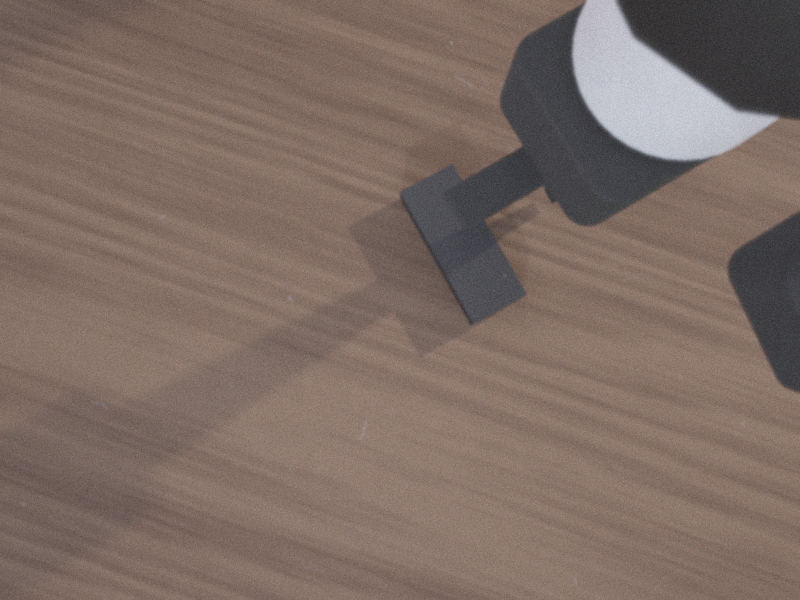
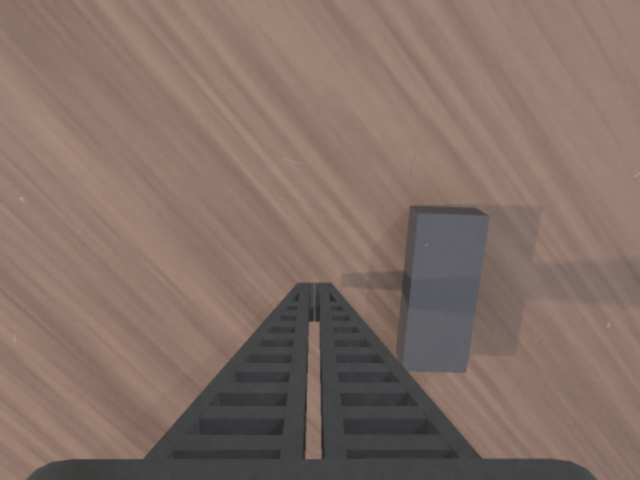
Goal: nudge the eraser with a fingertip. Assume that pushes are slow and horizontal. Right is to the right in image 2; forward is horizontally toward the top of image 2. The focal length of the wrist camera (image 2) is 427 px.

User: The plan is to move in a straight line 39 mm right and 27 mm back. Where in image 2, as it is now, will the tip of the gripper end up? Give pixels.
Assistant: (416, 354)

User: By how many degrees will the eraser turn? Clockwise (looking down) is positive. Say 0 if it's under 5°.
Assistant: -19
